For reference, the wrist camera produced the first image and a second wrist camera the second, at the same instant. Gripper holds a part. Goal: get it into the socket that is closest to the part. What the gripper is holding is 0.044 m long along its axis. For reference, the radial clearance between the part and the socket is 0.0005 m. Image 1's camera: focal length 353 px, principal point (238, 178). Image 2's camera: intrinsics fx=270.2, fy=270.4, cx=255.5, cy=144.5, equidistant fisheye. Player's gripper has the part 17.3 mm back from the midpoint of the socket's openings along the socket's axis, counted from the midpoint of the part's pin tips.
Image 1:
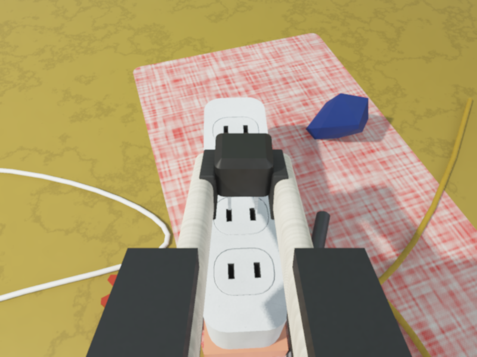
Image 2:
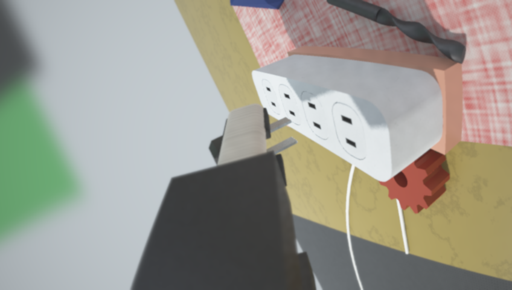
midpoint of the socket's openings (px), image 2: (314, 115)
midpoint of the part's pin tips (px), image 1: (242, 204)
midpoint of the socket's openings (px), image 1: (240, 214)
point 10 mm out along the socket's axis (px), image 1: (241, 204)
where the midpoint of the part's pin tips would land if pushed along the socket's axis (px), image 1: (242, 221)
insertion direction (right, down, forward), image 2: [0.88, -0.43, 0.19]
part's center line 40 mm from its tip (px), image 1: (243, 152)
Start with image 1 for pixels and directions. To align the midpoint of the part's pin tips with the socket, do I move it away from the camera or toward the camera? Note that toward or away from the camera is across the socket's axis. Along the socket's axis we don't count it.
away
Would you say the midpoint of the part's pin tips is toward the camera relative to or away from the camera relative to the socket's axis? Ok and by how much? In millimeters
toward, 4.2 mm
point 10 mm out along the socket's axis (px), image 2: (299, 122)
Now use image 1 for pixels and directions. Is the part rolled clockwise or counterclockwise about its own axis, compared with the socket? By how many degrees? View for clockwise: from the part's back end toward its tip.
clockwise, 3 degrees
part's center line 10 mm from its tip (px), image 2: (276, 137)
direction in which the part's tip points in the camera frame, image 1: [0.00, 0.58, 0.81]
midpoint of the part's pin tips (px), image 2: (292, 129)
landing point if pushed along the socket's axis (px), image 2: (318, 116)
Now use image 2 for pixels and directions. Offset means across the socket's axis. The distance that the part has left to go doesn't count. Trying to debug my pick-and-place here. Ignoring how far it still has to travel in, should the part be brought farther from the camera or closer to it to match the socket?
Farther
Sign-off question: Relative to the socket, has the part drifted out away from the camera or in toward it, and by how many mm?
In toward the camera, 4.1 mm
